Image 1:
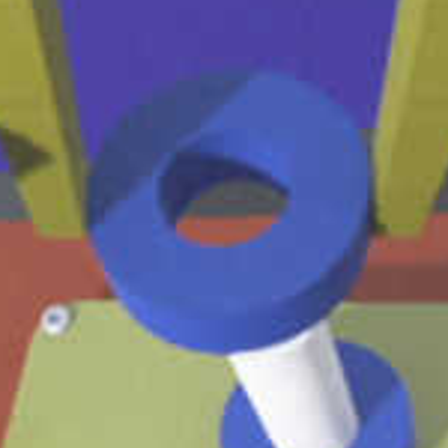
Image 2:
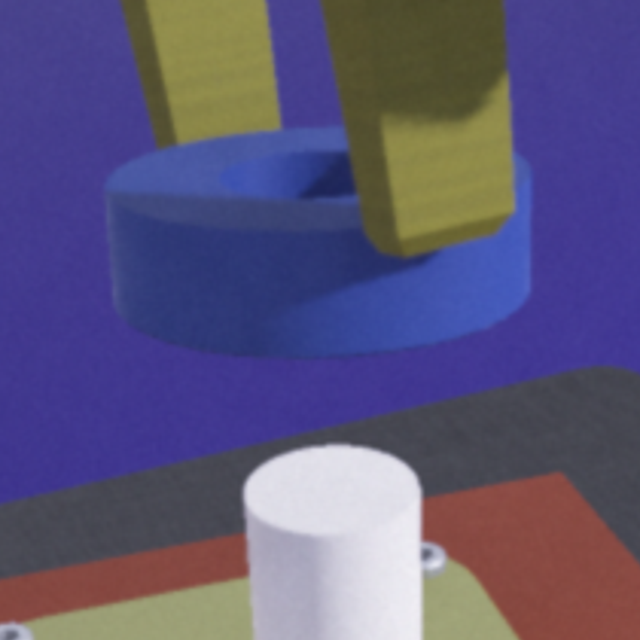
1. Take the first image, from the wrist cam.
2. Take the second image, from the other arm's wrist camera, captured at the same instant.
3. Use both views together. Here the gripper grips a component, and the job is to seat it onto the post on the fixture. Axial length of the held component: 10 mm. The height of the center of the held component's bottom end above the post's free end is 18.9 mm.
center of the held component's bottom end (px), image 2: (322, 291)
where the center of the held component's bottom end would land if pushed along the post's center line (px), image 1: (267, 312)
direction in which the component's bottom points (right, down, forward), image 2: [0.04, 0.92, 0.39]
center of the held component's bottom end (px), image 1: (235, 234)

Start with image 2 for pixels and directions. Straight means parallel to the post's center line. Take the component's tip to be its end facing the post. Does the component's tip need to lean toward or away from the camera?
It needs to lean away from the camera.

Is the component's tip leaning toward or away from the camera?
It's leaning toward the camera.
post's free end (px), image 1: (266, 312)
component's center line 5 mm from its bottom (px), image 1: (230, 211)
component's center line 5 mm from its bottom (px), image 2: (320, 233)
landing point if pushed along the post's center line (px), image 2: (330, 487)

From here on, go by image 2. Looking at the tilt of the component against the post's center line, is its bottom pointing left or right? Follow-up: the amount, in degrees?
0°
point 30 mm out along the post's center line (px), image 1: (210, 178)
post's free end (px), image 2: (331, 489)
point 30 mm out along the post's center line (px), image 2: (317, 165)
